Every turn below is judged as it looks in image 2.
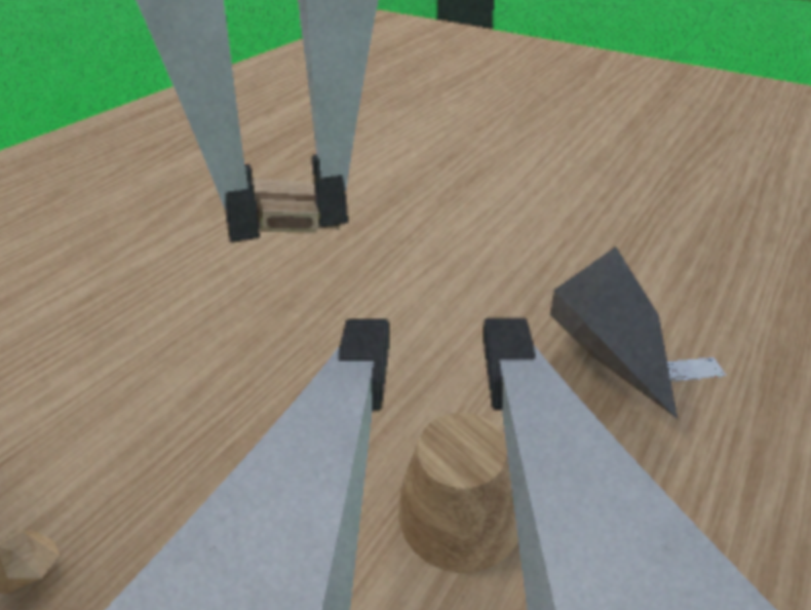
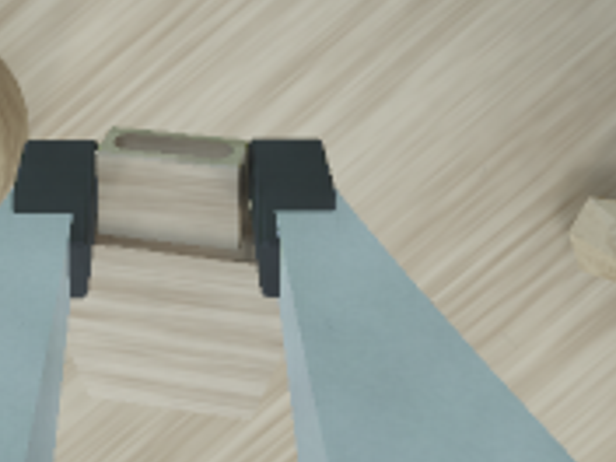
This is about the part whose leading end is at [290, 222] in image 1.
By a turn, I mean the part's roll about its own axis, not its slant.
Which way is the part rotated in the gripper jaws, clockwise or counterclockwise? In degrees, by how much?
clockwise, 12°
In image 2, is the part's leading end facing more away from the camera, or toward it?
toward
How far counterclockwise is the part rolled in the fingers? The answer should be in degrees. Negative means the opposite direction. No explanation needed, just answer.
-12
